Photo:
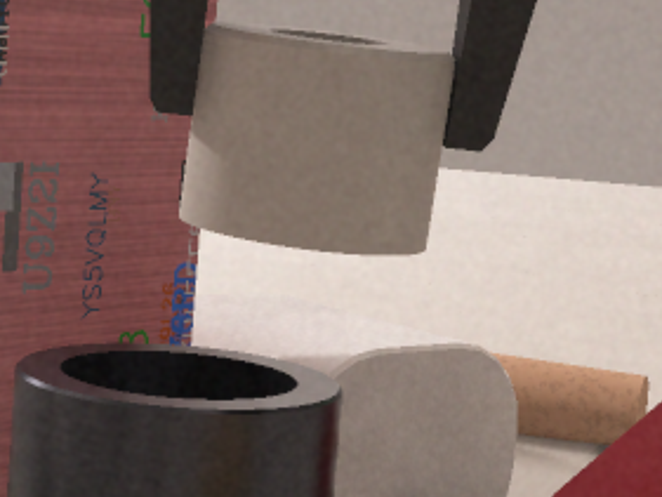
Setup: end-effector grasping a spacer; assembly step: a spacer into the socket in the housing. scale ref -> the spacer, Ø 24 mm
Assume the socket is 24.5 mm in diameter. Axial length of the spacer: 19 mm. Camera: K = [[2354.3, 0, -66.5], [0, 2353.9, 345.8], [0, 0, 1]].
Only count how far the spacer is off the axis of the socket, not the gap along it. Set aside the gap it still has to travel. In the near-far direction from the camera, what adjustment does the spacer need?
Move it farther from the camera.

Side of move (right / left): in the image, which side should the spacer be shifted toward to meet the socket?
Left

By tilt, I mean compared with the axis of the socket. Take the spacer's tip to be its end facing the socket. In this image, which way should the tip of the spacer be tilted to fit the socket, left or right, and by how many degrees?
Right, 3 degrees

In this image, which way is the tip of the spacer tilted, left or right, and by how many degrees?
Left, 3 degrees
